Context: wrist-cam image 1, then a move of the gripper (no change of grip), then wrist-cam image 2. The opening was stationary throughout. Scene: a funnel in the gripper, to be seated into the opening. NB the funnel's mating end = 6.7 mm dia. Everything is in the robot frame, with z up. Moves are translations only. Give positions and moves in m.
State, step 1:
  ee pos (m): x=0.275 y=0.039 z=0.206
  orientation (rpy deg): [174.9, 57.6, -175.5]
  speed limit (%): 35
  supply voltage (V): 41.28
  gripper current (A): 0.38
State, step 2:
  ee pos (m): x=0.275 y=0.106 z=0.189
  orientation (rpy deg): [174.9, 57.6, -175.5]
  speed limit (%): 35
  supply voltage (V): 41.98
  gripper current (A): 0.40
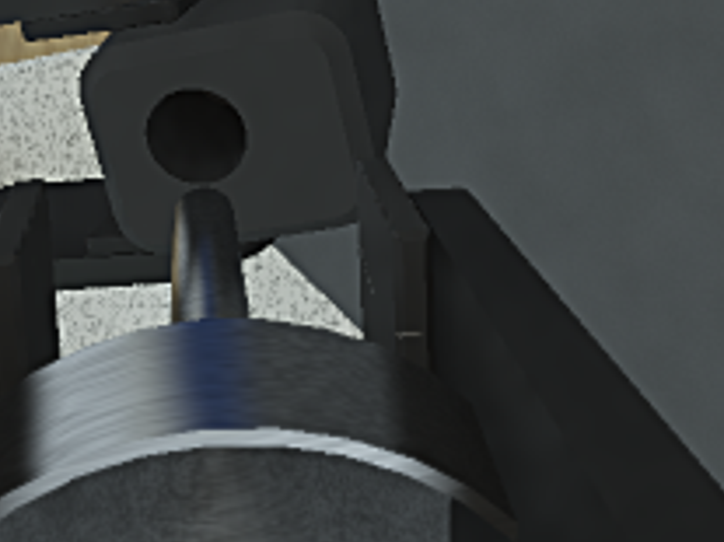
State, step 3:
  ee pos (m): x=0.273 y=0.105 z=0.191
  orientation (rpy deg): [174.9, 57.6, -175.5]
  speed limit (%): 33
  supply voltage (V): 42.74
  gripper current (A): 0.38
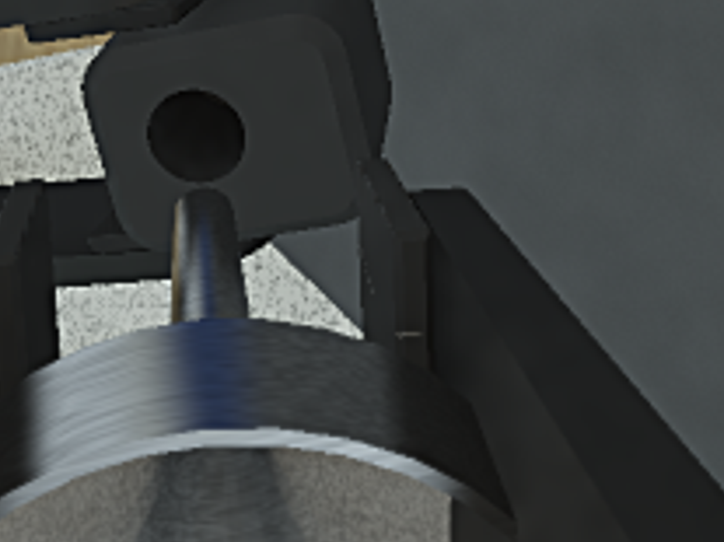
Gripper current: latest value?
0.38 A
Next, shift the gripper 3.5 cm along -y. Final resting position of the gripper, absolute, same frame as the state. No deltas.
x=0.273 y=0.070 z=0.191
